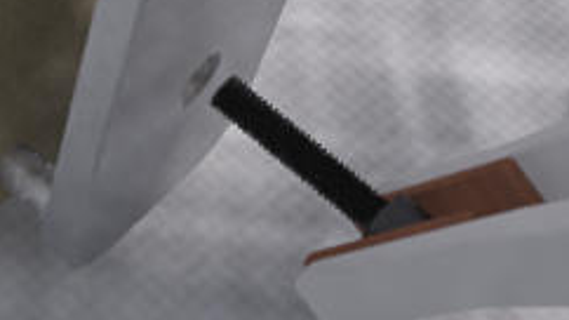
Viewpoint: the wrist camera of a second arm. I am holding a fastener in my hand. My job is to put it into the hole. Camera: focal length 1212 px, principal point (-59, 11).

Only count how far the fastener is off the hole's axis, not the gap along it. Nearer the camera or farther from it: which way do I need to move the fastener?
Nearer the camera.
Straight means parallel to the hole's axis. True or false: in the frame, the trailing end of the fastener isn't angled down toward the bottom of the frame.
False
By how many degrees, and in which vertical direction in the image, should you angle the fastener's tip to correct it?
3° down
